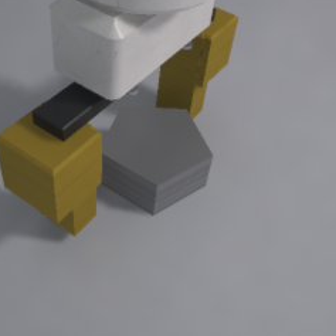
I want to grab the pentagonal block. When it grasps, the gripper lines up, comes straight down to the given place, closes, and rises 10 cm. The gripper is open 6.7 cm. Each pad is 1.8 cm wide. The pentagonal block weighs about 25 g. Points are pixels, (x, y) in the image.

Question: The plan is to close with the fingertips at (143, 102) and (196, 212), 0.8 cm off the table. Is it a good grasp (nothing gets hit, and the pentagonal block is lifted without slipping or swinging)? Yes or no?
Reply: Yes
